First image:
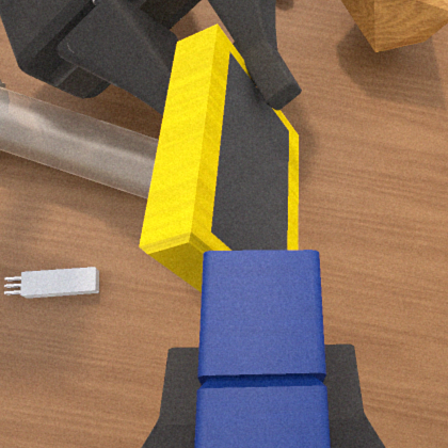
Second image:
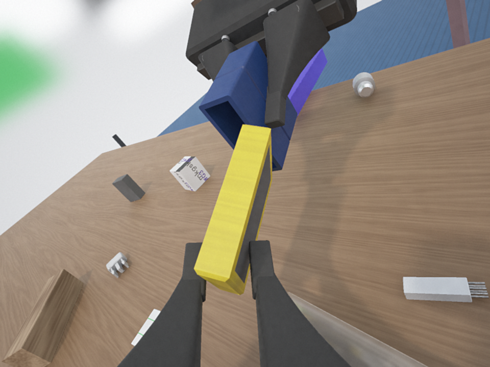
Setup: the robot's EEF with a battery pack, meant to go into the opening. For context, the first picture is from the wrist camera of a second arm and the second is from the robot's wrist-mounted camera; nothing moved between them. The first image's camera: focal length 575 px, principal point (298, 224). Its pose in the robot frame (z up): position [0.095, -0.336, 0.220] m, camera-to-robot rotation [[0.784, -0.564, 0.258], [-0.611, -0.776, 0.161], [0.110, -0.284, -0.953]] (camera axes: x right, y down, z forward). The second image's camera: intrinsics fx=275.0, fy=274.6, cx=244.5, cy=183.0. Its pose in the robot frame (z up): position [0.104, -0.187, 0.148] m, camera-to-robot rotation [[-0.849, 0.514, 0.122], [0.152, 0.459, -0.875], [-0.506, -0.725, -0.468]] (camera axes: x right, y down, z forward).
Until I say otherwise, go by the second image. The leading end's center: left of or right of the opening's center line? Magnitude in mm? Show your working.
Leading end at (260, 153), opening at (243, 140)
Gap along the axis ≈ 4.9 mm
Pushed straight in, it lands at (262, 146)
Its miss has a component of 20.1 px right
Scale that way ≈ 1.9 px/mm
Offset = 20.1 / 1.9 = 10.6 mm
Answer: 10.6 mm right
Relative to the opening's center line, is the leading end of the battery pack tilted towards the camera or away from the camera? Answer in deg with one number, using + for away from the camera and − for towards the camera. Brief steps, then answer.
If it were straight, the battery pack would be seen about 51° from end-on
It's seen about 58° from end-on
Its rear end leans 58 - 51 = 7° away from the camera, so its leading end points towards the camera
Answer: -7
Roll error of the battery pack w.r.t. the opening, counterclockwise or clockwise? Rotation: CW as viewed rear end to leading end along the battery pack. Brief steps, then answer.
Across its leading end, its midline runs from (250, 152) to (269, 155)
Matched to the opening, that would run from (252, 154) to (268, 152)
So it's rolled about 30° clockwise
Answer: Clockwise
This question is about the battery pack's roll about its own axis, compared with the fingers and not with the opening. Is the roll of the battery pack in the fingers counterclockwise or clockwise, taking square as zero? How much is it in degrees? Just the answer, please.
9° counterclockwise
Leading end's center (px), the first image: (227, 293)
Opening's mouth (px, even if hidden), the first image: (261, 303)
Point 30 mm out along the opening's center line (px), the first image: (261, 183)
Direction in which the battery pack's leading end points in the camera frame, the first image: [0.00, 0.83, -0.56]
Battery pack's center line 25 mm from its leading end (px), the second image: (247, 196)
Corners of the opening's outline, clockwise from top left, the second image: (204, 109), (227, 100), (277, 167), (255, 171)
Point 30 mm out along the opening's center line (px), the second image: (224, 186)
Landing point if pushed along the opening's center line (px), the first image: (226, 314)
